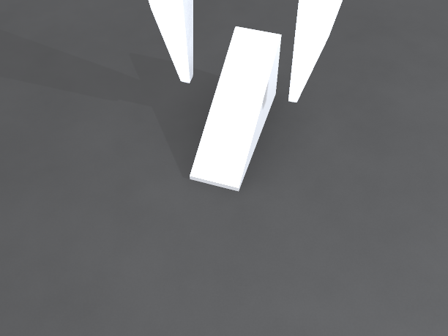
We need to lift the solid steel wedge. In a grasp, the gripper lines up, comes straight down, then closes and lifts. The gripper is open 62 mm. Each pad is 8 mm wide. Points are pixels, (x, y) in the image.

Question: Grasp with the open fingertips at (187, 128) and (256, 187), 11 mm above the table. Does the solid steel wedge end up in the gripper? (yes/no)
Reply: no
